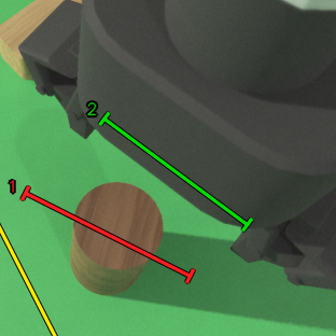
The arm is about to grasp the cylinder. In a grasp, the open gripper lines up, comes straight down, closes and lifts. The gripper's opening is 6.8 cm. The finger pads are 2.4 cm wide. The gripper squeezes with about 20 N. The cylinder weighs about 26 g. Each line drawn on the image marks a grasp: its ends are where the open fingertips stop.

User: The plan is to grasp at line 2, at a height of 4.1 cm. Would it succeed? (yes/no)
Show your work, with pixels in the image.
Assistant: Open fingertips: (104, 118) and (247, 224)
Way in: clear.
Between the pads: nothing. They close 0.8 cm to the side of it.
Answer: no
